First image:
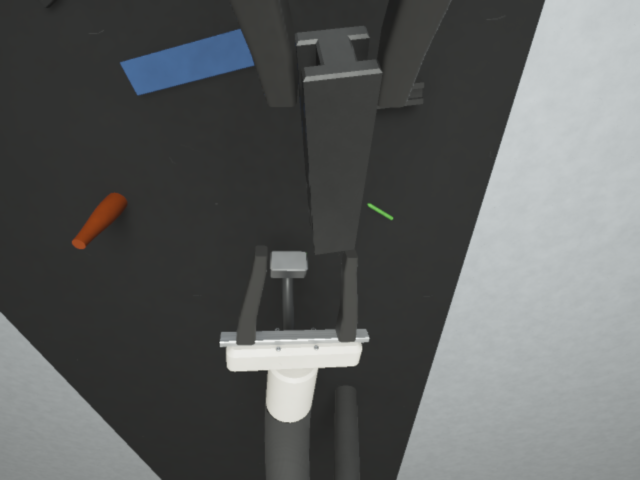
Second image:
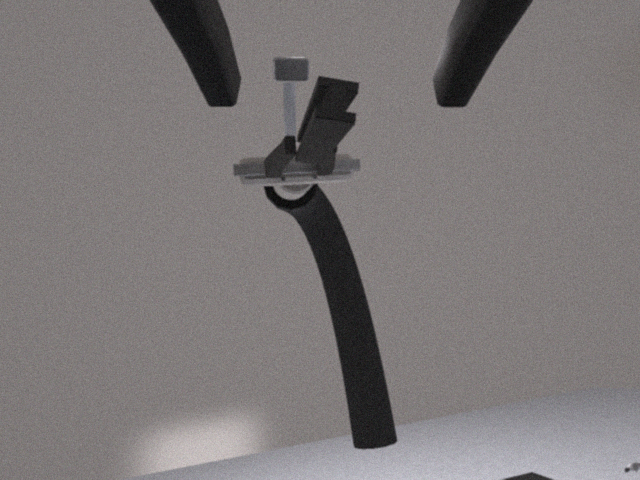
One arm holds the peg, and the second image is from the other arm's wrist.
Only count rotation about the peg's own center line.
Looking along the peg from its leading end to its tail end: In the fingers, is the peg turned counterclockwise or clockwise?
Clockwise
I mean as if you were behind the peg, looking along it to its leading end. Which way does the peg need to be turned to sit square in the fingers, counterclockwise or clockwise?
Clockwise
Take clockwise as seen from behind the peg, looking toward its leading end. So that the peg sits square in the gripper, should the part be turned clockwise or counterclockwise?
Clockwise
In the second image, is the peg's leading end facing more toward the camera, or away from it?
Toward
